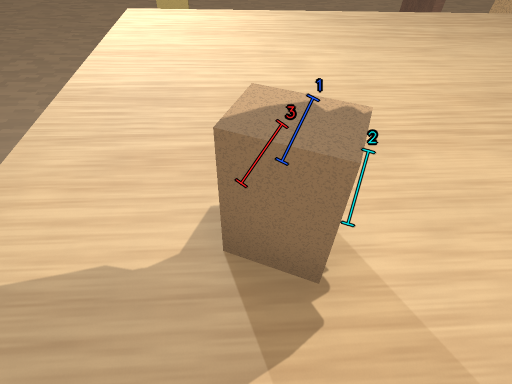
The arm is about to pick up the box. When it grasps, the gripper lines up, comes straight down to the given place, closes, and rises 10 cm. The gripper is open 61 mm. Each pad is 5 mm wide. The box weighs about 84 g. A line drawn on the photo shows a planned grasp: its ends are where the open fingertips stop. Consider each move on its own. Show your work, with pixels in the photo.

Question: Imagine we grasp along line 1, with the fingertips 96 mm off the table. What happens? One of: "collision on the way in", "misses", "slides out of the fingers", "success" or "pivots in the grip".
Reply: Open fingertips: (281, 161) and (313, 97)
Way in: clear.
The fingers overlap it by 4 mm from their tips.
Width at the pads: 49 mm
Once gripped, the pads press on it head-on.
Weight: about 84 g
Center of mass: (287, 189), 3 mm horizontally from the middle of where it's gripped
The pads can hold that.
Answer: success

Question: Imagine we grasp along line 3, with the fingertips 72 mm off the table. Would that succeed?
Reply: Open fingertips: (241, 183) and (282, 123)
Way in: clear.
The fingers overlap it by 28 mm from their tips.
Width at the pads: 49 mm
Once gripped, the pads press on it head-on.
Weight: about 84 g
Center of mass: (287, 189), 17 mm horizontally from the middle of where it's gripped
The pads can hold that.
Answer: Yes.
